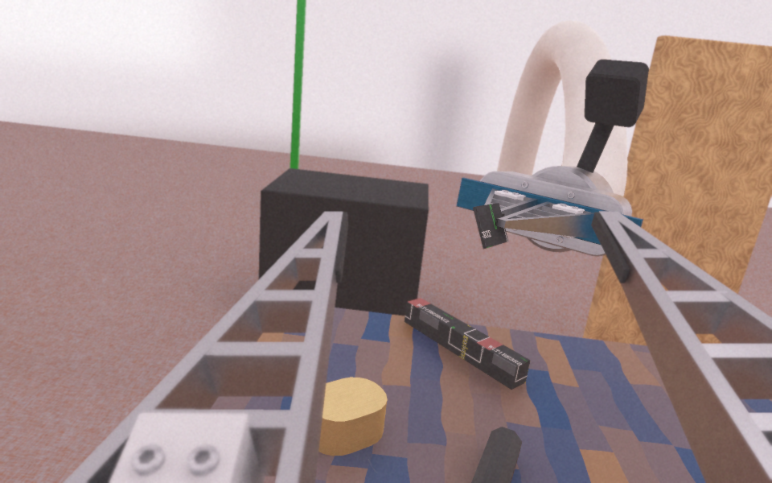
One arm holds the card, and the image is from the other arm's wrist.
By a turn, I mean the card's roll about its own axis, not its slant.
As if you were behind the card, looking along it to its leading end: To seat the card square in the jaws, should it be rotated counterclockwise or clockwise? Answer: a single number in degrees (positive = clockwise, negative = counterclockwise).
-28

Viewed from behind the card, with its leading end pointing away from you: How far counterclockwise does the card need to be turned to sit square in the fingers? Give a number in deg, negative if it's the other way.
28

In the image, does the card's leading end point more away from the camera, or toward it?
Toward

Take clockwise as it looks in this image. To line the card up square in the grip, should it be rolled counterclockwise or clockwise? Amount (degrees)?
28° clockwise

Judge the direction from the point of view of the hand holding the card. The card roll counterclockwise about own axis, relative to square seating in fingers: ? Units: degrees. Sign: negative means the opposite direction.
-28
